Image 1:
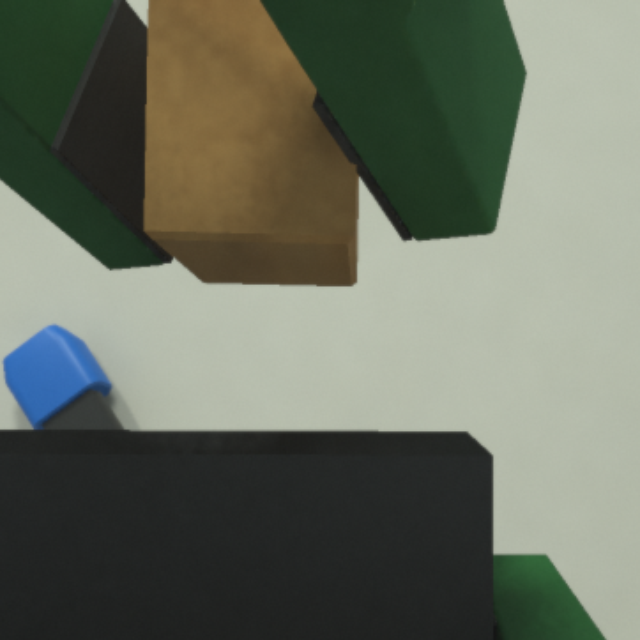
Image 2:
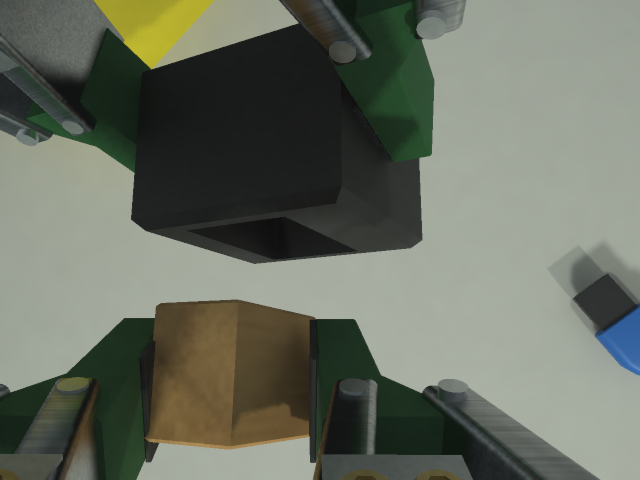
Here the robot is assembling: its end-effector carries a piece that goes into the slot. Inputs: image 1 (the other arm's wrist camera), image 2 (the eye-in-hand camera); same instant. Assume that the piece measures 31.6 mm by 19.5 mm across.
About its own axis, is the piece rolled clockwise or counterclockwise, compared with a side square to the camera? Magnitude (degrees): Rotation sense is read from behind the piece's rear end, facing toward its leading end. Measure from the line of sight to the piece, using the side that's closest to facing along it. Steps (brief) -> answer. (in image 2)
Across its leading end, its midline runs from (208, 311) to (279, 309)
Square to the camera, that would run from (199, 308) to (285, 312)
So it's rolled about 34° counterclockwise
So: counterclockwise, 34°

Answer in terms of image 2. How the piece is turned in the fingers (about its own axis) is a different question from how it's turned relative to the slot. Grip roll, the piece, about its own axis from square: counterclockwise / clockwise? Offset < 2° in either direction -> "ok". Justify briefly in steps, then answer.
Across its leading end, its midline runs from (208, 311) to (279, 309)
Square in the fingers, that would run from (200, 309) to (285, 311)
So it's rolled about 29° counterclockwise
So: counterclockwise

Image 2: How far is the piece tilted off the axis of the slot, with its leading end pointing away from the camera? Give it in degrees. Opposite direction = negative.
0

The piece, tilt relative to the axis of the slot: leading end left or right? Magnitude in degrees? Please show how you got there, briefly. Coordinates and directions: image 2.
Leading end at (242, 310)
20 mm back along its center line: (237, 408)
If it were straight, that would be at (240, 408)
The difference has a component of 2.2 px left
At about 4.92 px/mm, that's 2.2 / 4.92 = 0.4 mm
Its rear end leans asin(0.4 / 20) = 1° that way, so its leading end points right
So: right, 1°

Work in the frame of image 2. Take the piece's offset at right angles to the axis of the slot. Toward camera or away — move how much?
11.7 mm away from the camera.

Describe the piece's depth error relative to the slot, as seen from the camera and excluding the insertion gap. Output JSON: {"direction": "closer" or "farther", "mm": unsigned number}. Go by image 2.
{"direction": "closer", "mm": 11.7}

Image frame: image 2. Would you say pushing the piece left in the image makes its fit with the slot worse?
Yes
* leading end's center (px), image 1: (265, 266)
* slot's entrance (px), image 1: (274, 431)
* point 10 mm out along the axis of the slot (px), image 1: (275, 349)
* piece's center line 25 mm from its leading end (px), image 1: (270, 35)
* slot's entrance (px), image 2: (278, 241)
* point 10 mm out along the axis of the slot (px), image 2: (277, 282)
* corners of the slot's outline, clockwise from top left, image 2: (185, 230), (284, 216), (358, 251), (273, 259)
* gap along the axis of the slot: 17.8 mm
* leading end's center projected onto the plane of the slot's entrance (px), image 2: (245, 228)
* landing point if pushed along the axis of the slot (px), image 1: (265, 431)
